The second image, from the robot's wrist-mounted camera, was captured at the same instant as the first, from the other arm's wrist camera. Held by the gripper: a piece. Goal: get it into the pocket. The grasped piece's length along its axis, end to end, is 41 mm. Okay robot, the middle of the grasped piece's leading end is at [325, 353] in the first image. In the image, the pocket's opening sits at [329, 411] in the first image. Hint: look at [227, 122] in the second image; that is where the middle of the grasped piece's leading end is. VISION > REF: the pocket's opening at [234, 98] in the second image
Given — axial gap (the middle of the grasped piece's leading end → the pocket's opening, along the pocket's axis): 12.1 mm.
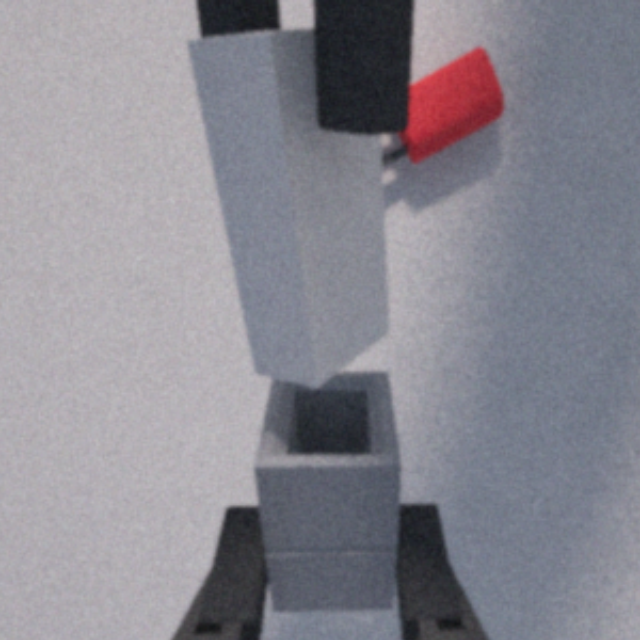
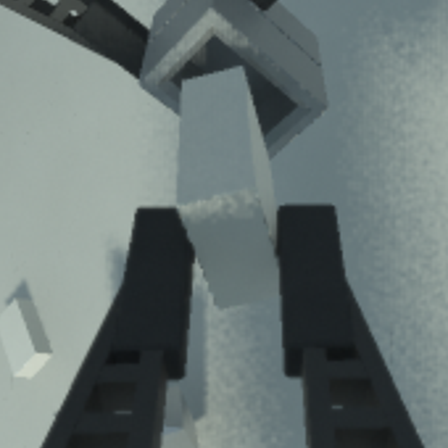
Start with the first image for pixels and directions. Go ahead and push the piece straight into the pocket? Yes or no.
No. Swing the piece's tail end 5° to the right, pivoting on its tip. Roll it 33° anticlockwise, as seen from its tail end. Shift the piece 2 mm further from the camera. Then push it straight in.
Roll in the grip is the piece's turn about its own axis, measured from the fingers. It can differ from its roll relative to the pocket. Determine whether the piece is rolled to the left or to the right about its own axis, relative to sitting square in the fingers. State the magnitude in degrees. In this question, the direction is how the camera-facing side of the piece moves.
Right, 13°
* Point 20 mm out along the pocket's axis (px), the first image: [325, 300]
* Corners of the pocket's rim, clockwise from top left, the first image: [293, 381], [367, 380], [372, 448], [284, 449]
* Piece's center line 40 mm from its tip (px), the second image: [235, 248]
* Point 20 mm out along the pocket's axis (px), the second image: [233, 151]
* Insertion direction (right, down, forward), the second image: [-0.02, -0.65, 0.76]
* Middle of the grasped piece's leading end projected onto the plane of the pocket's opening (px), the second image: [228, 91]
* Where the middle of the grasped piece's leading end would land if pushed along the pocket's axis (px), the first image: [327, 417]
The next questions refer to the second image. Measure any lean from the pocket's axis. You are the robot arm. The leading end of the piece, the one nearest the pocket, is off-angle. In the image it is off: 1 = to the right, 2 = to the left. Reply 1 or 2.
2
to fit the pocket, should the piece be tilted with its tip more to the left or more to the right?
right
